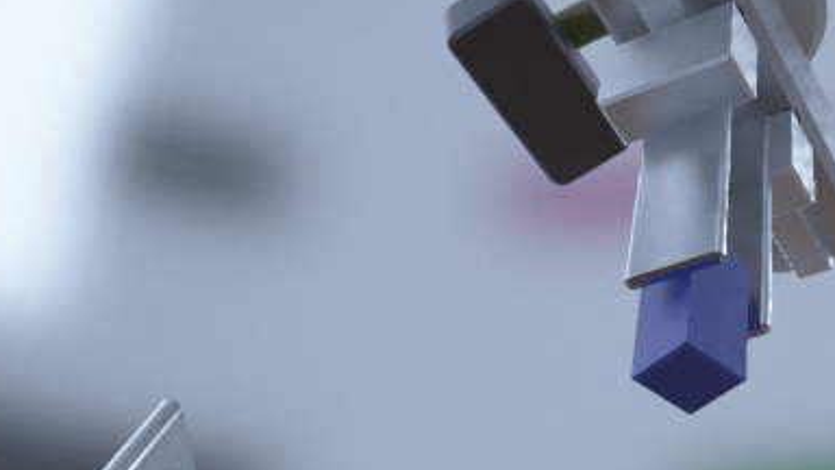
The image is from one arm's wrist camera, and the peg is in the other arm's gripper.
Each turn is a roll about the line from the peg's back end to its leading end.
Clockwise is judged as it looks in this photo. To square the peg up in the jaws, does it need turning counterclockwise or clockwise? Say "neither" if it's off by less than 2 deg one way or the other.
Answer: Clockwise
